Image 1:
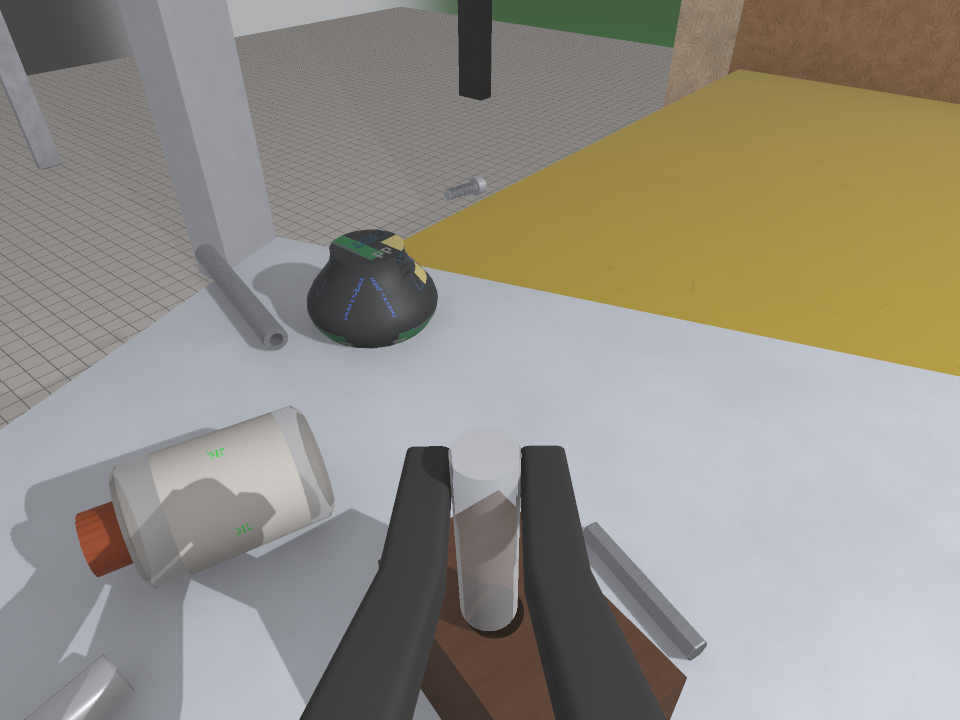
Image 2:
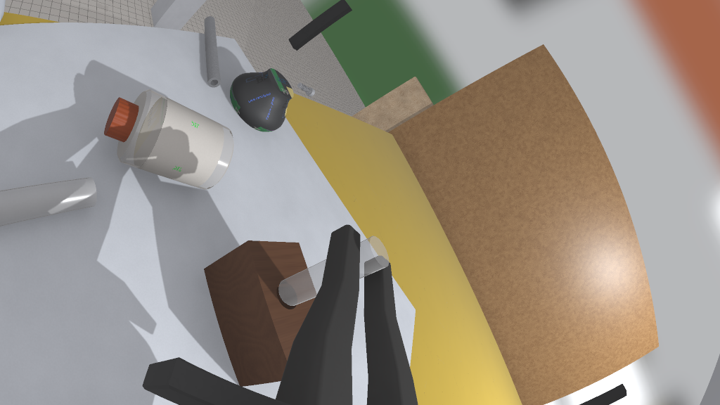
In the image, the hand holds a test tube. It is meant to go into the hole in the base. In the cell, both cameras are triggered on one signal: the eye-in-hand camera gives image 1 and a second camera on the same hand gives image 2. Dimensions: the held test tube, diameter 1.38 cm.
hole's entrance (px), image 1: (494, 610)
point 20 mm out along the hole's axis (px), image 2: (317, 282)

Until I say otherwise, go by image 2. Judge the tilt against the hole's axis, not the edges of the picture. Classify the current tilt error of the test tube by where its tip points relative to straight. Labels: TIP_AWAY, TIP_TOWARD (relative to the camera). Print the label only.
TIP_AWAY

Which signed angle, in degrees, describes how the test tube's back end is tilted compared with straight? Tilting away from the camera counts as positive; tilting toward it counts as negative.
-2°
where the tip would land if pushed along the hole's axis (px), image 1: (488, 610)
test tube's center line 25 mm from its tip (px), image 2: (325, 276)
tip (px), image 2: (288, 293)
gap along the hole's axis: 1.9 mm

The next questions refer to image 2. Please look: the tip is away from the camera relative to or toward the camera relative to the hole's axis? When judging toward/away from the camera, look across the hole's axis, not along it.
toward

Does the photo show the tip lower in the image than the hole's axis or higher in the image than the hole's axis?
higher
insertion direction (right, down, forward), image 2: [-0.82, 0.46, 0.35]
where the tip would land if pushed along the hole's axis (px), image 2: (285, 294)
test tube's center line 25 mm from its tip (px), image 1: (487, 544)
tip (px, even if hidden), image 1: (488, 606)
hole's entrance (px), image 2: (287, 295)
